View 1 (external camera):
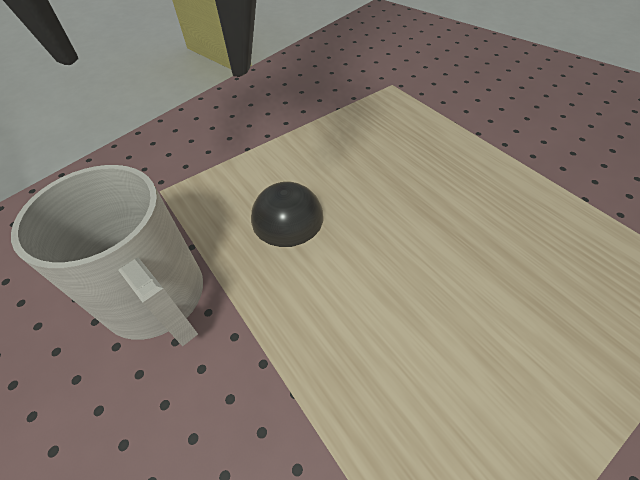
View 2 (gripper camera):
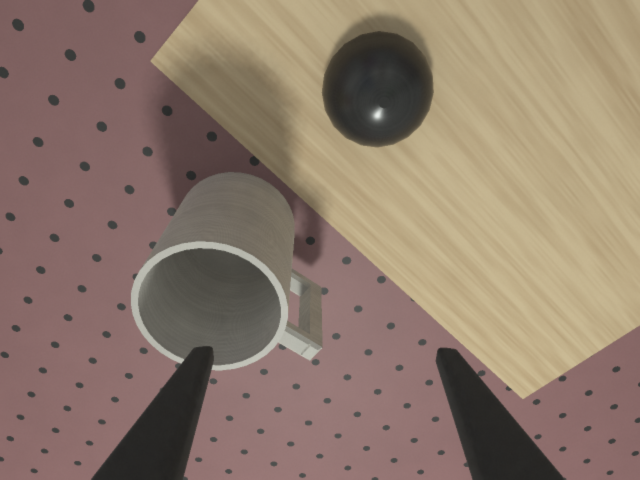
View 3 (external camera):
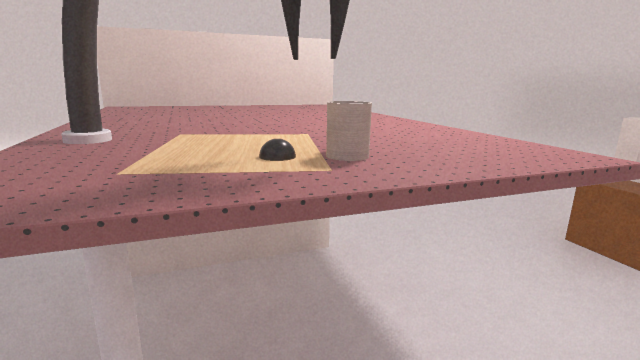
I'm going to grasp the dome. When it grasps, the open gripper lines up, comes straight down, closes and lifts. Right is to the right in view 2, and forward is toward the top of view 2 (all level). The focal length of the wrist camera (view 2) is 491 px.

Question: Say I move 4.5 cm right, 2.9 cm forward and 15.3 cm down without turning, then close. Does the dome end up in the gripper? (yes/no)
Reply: no

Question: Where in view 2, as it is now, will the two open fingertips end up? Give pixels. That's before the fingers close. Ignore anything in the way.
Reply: (331, 144) and (460, 146)

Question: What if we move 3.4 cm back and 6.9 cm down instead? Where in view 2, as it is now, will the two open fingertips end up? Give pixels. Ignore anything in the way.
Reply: (245, 315) and (398, 316)

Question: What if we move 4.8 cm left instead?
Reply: (74, 355) and (298, 356)

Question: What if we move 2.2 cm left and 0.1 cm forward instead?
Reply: (148, 351) and (372, 353)
